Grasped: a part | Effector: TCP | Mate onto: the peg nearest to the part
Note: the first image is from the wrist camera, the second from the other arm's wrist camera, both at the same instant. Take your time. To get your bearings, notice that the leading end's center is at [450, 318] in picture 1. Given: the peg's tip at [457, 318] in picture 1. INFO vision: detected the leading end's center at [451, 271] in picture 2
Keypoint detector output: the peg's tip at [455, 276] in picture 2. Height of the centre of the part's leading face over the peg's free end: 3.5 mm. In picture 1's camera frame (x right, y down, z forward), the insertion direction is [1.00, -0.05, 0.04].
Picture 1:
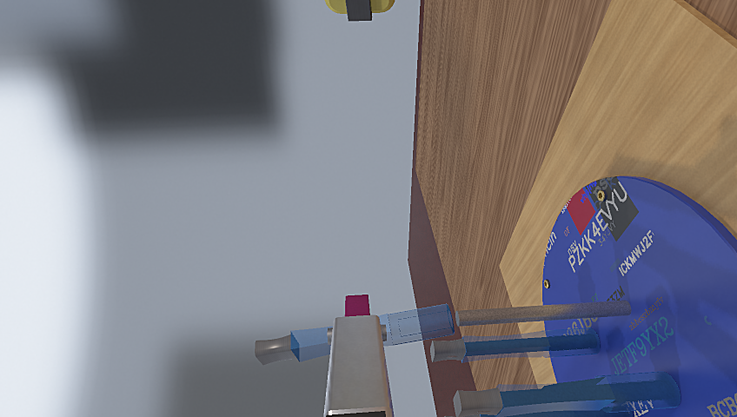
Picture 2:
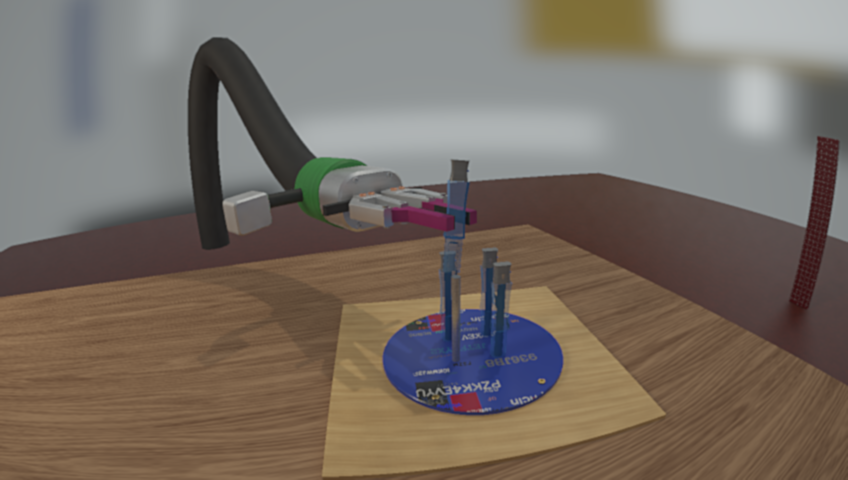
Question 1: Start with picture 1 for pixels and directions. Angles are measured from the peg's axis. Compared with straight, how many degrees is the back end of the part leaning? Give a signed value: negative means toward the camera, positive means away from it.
+4.1°

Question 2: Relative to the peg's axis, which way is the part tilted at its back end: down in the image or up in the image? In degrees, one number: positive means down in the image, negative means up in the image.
+6.2

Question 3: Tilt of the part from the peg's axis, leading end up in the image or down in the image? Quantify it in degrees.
Up, 6.2 deg

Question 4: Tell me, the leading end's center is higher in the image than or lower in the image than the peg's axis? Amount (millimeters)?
0 mm

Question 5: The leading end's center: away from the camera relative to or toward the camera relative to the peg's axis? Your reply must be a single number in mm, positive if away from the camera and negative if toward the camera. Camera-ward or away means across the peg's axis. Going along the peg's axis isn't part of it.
-3
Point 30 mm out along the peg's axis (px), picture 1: [383, 323]
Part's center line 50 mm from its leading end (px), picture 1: [325, 341]
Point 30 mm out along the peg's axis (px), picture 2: [455, 235]
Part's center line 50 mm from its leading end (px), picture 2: [457, 199]
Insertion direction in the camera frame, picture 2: [0.04, 0.95, 0.30]
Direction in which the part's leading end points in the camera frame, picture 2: [-0.06, 0.97, 0.22]
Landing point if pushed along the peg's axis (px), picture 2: [451, 276]
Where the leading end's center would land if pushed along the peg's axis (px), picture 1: [459, 318]

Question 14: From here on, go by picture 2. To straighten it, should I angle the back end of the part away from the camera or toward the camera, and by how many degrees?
Toward the camera, 5.1 degrees
